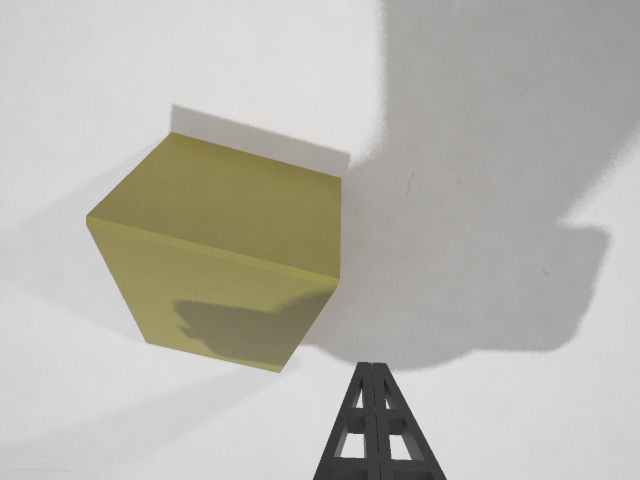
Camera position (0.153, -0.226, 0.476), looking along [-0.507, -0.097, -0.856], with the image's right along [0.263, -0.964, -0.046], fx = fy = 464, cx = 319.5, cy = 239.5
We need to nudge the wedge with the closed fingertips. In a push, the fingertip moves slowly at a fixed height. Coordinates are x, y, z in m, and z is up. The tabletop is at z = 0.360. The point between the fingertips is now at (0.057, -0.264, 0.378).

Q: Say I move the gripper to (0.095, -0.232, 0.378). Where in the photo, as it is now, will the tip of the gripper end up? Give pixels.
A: (300, 234)

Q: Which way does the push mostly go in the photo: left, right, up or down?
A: up

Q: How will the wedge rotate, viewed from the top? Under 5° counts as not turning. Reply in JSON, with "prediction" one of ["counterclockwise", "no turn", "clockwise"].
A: {"prediction": "counterclockwise"}
